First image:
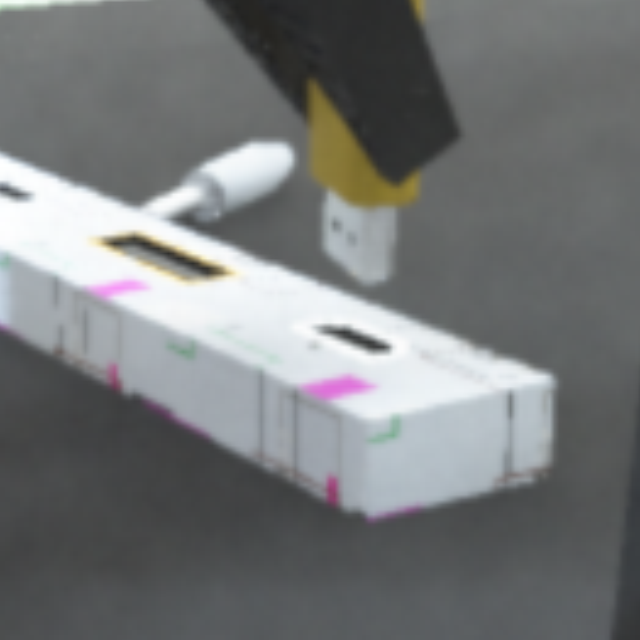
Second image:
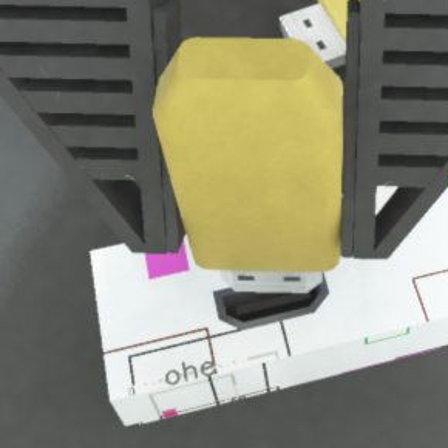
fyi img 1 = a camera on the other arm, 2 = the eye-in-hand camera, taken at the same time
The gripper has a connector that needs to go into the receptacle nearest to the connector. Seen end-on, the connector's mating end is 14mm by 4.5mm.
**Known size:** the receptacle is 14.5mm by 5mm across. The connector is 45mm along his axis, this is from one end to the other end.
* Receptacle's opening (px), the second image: (273, 299)
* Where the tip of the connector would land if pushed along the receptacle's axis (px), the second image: (275, 305)
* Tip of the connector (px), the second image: (272, 278)
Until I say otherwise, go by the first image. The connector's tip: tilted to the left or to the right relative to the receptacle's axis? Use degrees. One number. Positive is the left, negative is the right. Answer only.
0.0
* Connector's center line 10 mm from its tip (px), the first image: (363, 180)
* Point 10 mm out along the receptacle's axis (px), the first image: (356, 254)
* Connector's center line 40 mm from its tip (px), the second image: (247, 92)
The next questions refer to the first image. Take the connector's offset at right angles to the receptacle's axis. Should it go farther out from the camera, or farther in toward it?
Farther in toward the camera, 0.7 mm.
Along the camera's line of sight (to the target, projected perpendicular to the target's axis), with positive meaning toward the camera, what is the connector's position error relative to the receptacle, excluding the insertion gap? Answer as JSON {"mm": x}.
{"mm": -0.7}
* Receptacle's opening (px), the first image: (355, 338)
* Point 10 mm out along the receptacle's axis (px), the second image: (268, 267)
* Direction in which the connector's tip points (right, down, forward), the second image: [0.01, 0.55, 0.84]
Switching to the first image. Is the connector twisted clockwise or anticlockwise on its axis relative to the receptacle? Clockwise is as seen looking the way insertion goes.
Clockwise
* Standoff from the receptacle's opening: 8.4 mm
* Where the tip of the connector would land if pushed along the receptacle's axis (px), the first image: (361, 336)
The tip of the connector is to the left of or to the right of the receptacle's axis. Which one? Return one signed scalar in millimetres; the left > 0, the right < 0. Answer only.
-0.7
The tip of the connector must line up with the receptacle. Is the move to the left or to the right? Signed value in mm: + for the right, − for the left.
-0.7
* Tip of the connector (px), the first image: (362, 266)
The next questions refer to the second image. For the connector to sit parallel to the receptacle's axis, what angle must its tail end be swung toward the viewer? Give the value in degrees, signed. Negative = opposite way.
0.0
